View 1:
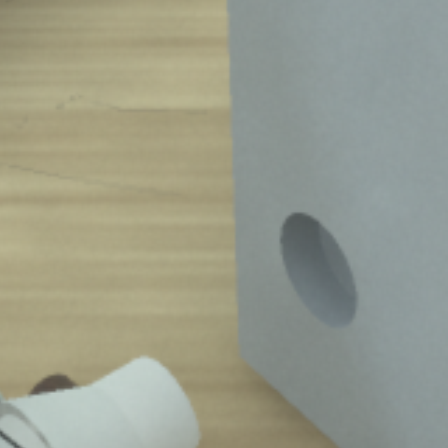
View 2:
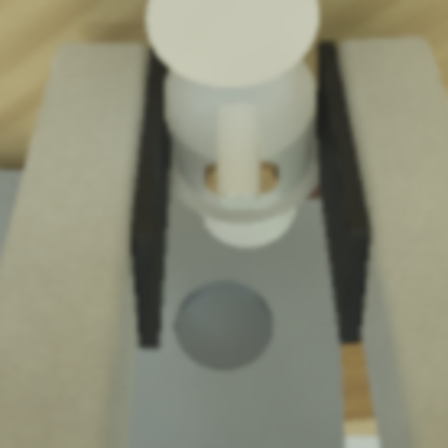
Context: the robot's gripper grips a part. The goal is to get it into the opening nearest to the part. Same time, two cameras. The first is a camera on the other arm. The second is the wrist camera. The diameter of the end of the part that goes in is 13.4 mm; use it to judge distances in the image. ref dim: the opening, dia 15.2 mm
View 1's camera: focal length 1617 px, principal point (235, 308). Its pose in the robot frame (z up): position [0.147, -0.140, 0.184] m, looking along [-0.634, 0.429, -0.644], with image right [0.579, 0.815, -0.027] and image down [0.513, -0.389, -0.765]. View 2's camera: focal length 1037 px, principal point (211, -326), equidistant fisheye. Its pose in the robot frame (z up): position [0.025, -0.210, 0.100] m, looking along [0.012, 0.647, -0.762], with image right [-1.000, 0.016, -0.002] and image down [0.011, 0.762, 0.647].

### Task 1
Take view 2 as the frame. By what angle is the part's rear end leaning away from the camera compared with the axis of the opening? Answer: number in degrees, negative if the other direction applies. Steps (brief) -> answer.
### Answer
If it were straight, the part would be seen about 20° from end-on
It's seen about 23° from end-on
Its rear end leans 23 - 20 = 3° away from the camera, so its tip points towards the camera
Answer: 3
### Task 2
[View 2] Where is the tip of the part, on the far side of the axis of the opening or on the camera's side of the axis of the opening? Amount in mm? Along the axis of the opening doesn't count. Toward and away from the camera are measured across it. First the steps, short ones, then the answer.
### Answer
View 2: tip at (248, 206), opening at (223, 325)
View 1: tip at (168, 403), opening at (317, 271)
Let g be the gap along the axis, d the offset away from view 2's camera, and s the offset to the right in view 2
s ≈ 3.3 mm
In view 2 it looks 17.5 mm out along the axis: 0.23 g + 0.97 d - 0.04 s = 17.5
In view 1 it looks 23.4 mm out along the axis: 0.88 g + 0.35 d + 0.33 s = 23.4
Solving: g = 20.0 mm, d = 13.4 mm
Answer: far side, 13.4 mm
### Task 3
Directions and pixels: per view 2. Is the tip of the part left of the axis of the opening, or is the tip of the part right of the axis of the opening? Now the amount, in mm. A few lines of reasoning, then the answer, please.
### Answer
Tip at (248, 206), opening at (223, 325)
Gap along the axis ≈ 20.2 mm
Pushed straight in, it lands at (246, 247)
Its miss has a component of 21.1 px right
Scale that way ≈ 6.48 px/mm
Offset = 21.1 / 6.48 = 3.3 mm
Answer: right, 3.3 mm
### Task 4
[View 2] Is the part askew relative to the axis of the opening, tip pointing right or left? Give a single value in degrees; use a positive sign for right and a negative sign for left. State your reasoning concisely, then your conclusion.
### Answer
Tip at (248, 206)
50 mm back along its center line: (232, 18)
If it were straight, that would be at (254, 40)
The difference has a component of 21.9 px left
At about 9.81 px/mm, that's 21.9 / 9.81 = 2.2 mm
Its rear end leans asin(2.2 / 50) = 3° that way, so its tip points right
Answer: 3
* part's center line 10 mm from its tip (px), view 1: (101, 443)
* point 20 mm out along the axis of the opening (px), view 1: (180, 336)
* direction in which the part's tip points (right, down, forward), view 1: [0.79, -0.45, 0.42]
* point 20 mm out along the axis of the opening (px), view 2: (223, 293)
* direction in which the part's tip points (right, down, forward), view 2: [0.06, 0.80, 0.60]
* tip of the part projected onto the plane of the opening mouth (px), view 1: (300, 337)
